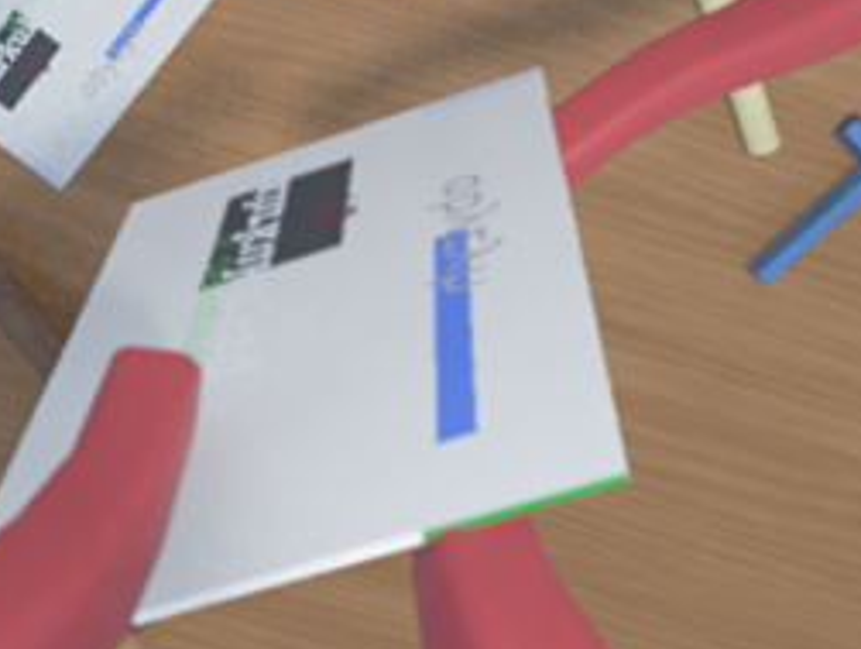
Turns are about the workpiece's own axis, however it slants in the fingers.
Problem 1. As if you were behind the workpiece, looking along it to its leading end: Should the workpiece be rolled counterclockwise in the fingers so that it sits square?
no
